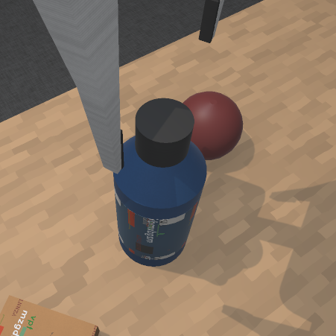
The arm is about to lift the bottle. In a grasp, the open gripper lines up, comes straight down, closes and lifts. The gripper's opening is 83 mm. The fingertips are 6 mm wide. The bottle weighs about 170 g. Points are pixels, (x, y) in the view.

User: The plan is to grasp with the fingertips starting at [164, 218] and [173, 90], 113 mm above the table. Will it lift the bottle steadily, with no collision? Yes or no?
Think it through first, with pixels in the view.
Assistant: Way in: clear.
The fingers overlap it by 21 mm from their tips.
Width at the pads: 27 mm
Once gripped, the pads press on it about 5° from head-on.
Weight: about 170 g
Center of mass: [156, 198], 4 mm horizontally from the middle of where it's gripped
The pads can hold that.
Answer: Yes
